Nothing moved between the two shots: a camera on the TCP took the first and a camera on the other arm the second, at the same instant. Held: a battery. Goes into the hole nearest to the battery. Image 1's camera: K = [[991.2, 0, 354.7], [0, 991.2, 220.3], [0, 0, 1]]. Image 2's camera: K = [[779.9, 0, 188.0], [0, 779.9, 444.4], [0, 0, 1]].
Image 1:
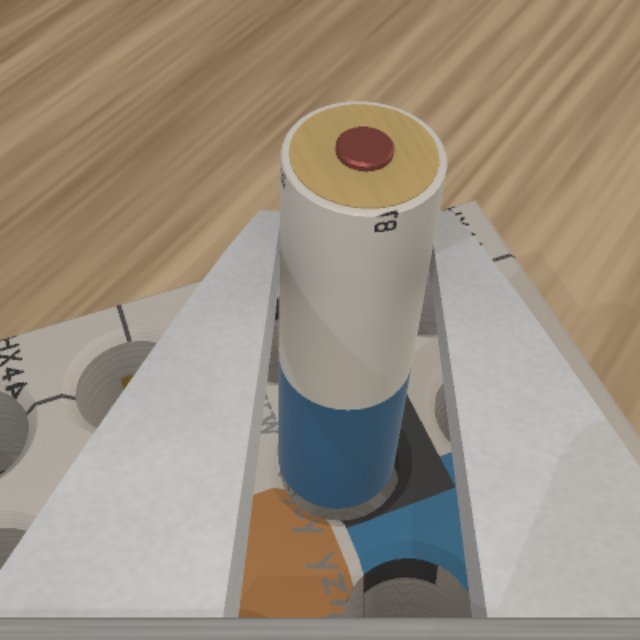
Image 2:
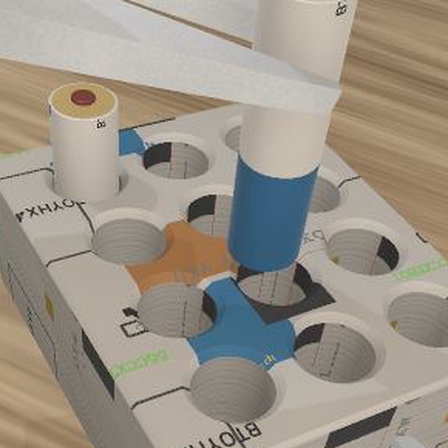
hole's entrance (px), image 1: (339, 458)
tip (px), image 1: (336, 455)
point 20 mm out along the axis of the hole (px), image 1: (338, 389)
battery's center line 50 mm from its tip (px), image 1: (355, 244)
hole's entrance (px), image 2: (275, 273)
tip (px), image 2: (263, 247)
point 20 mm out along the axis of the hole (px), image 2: (288, 208)
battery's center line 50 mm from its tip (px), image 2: (297, 54)
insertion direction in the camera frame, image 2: [-0.07, 0.60, 0.80]
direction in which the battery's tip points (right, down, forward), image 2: [-0.06, 0.55, 0.83]
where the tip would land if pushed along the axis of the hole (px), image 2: (258, 272)
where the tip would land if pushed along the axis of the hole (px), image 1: (337, 482)
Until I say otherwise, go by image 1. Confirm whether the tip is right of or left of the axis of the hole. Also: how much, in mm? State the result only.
left, 0.6 mm
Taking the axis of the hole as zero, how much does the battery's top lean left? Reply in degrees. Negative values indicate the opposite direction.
-3
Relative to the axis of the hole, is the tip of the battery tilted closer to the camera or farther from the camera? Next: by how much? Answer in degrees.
farther, 1 degree
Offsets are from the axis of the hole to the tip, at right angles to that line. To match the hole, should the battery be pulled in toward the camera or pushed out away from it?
Pushed out
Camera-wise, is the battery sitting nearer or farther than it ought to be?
nearer
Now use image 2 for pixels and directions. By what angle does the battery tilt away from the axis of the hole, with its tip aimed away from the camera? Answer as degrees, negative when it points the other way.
4
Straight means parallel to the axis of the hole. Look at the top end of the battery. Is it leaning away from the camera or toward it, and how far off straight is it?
Toward the camera, 4 degrees
